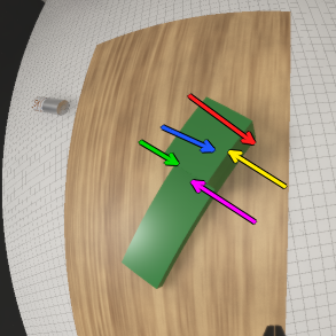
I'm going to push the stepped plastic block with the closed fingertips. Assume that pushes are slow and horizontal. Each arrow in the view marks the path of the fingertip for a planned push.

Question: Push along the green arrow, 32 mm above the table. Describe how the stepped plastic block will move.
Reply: It slides along with almost no turn.

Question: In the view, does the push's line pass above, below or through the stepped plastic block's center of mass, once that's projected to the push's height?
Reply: Through it

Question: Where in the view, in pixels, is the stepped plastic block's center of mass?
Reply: (193, 175)

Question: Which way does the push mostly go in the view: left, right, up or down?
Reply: right

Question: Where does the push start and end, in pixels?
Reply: From (141, 142) to (176, 163)
